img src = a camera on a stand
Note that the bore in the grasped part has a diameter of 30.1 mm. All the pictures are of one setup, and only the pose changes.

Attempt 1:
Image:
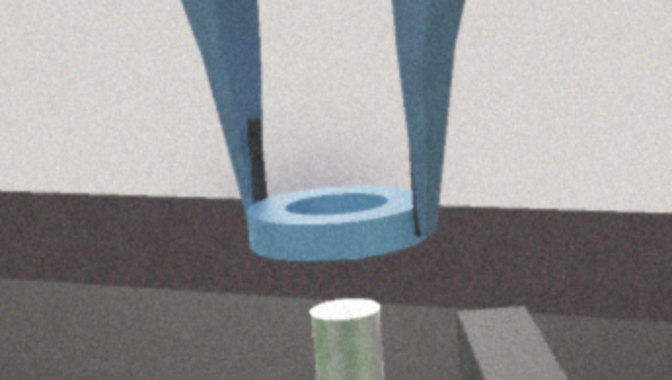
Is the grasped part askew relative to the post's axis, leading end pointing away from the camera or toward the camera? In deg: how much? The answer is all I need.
0.0°
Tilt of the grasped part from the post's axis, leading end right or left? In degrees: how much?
0.0°
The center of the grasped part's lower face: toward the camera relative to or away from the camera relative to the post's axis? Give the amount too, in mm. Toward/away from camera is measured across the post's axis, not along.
0 mm
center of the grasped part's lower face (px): (339, 239)
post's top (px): (345, 309)
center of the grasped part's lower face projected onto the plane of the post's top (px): (345, 309)

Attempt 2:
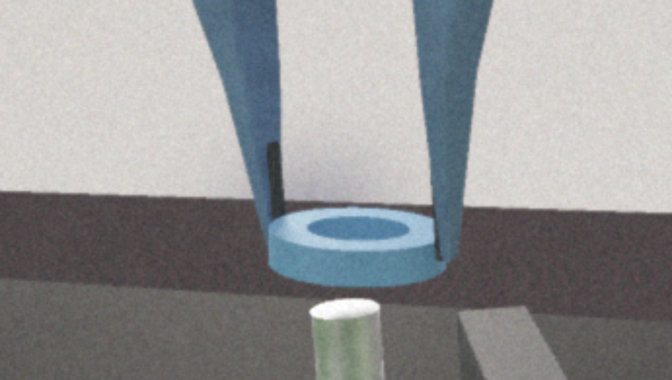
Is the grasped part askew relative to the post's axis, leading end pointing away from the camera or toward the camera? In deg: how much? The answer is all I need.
1.4° away
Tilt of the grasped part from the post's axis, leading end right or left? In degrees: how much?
5.3° left
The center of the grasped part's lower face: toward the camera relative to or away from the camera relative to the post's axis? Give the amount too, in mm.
1 mm toward
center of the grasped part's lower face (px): (357, 263)
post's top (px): (345, 309)
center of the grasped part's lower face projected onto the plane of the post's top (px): (361, 308)

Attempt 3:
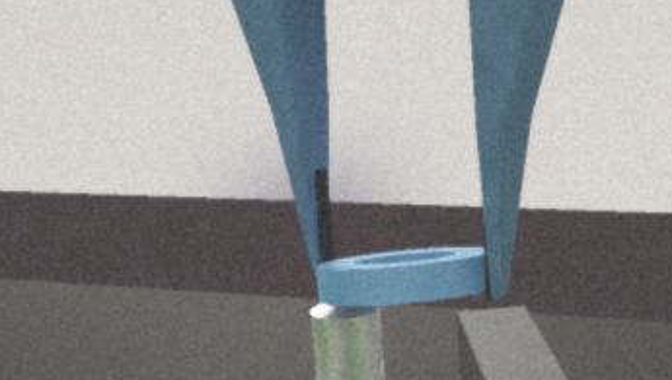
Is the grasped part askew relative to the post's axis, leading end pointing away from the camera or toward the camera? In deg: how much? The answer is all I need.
9.0° toward
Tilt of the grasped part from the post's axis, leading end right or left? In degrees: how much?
1.3° right
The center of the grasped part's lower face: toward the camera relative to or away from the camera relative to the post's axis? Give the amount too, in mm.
4 mm toward
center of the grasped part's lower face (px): (408, 294)
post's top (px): (345, 309)
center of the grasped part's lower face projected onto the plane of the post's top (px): (409, 307)

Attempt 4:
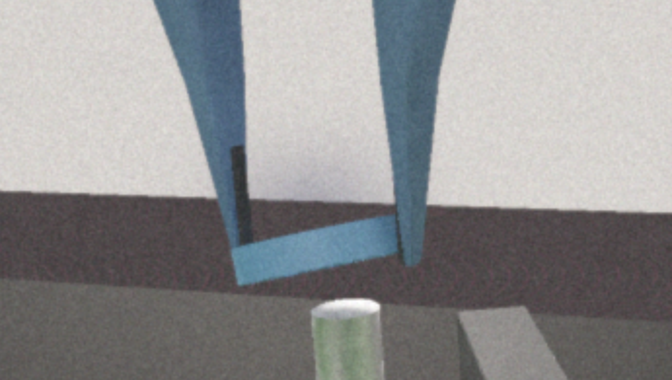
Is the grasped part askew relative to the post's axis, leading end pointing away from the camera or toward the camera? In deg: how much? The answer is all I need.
14.1° toward
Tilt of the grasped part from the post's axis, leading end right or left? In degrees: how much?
7.1° right
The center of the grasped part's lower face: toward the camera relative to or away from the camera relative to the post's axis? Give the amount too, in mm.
4 mm toward
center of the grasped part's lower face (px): (326, 267)
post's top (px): (345, 309)
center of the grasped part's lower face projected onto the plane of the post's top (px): (330, 314)

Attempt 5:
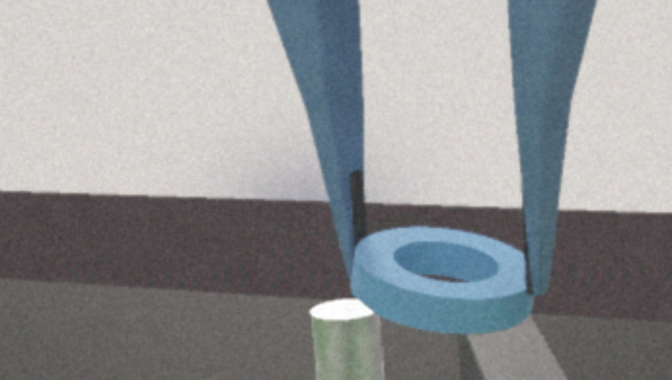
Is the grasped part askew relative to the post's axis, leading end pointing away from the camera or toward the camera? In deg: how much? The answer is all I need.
8.5° away
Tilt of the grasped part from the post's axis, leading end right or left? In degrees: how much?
10.3° left
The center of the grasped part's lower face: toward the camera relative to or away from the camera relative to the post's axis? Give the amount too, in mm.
15 mm toward
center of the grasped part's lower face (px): (441, 295)
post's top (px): (345, 309)
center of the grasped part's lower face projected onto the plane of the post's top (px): (442, 316)

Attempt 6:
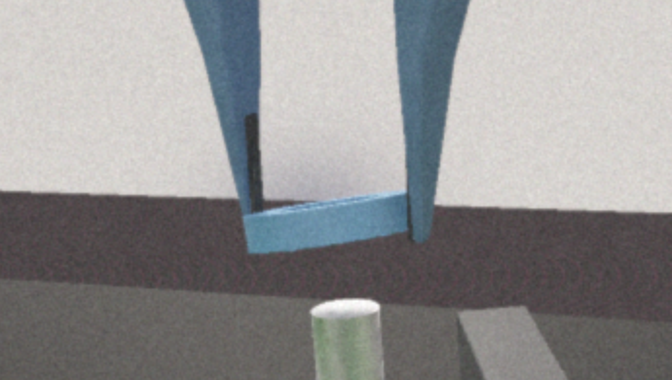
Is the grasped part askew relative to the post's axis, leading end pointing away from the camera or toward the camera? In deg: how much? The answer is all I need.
9.4° toward
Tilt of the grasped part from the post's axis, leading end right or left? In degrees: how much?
4.3° right
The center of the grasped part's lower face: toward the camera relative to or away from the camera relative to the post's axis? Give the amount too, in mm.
6 mm away
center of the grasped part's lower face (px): (335, 238)
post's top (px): (345, 309)
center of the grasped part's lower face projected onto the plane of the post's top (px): (341, 304)

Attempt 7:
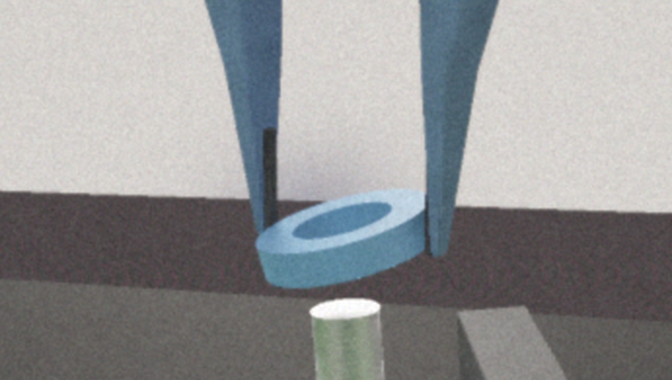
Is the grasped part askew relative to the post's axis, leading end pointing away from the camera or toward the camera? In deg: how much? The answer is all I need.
2.8° away
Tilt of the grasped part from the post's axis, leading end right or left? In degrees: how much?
10.5° right
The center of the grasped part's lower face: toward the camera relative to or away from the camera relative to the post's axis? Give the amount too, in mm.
1 mm away
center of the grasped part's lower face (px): (351, 254)
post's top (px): (345, 309)
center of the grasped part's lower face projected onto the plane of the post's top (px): (355, 307)

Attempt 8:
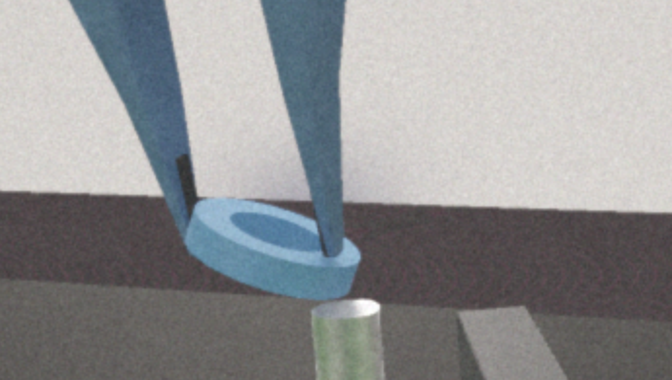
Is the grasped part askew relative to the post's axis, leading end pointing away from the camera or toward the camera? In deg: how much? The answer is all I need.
4.6° away
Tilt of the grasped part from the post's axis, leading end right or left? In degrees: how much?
21.7° left
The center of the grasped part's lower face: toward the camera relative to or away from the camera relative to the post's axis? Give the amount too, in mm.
17 mm away
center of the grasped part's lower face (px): (268, 263)
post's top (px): (345, 309)
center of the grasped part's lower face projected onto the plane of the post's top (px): (271, 300)
